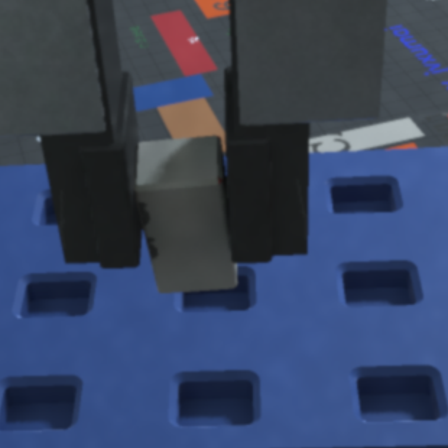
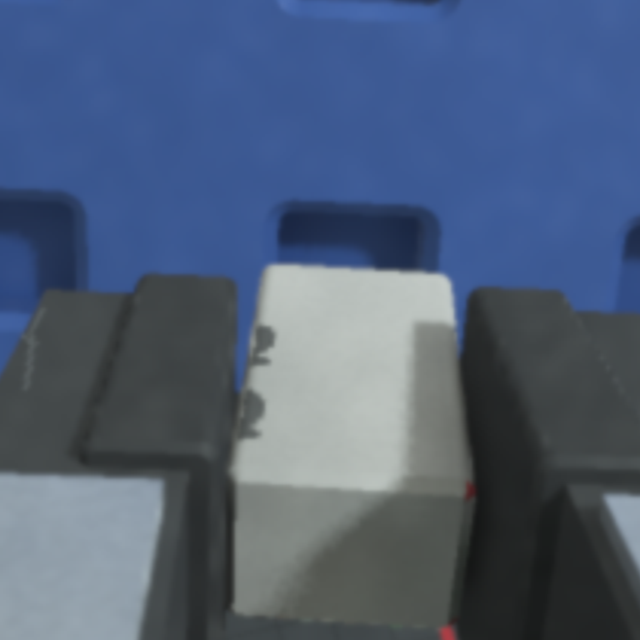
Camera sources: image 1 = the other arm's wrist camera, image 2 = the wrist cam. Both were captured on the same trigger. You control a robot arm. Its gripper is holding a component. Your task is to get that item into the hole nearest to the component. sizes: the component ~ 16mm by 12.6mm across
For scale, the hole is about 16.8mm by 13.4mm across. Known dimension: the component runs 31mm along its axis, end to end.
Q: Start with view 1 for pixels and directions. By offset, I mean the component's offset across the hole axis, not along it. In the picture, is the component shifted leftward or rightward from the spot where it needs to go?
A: It's shifted leftward.
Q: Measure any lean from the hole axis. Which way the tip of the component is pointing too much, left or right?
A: It points too much to the right.
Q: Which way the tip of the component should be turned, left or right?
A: It should be turned to the left.
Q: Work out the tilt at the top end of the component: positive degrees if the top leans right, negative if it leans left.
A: -4°
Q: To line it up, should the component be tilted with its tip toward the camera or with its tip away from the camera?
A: Tilt it 10° with its tip toward the camera.
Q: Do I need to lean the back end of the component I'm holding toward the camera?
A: No.
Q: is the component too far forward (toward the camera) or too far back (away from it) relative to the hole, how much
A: too far back, 5 mm
